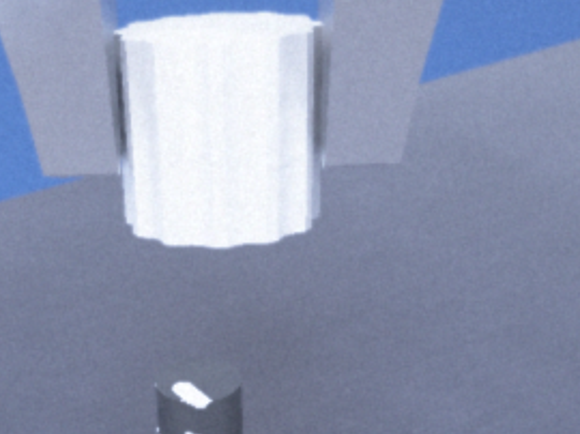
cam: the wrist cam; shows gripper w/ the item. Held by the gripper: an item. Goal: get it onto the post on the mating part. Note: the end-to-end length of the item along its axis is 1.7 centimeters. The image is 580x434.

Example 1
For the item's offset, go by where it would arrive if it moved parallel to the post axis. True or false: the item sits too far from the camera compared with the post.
True
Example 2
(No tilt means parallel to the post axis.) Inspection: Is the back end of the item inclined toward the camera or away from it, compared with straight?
The back end is inclined 7° away from the camera.
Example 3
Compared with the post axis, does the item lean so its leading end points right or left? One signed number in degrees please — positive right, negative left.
0
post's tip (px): x=198, y=379
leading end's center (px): x=222, y=217
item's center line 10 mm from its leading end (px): x=219, y=108
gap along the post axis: 16 mm
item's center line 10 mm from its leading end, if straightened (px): x=220, y=111
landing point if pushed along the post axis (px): x=226, y=362
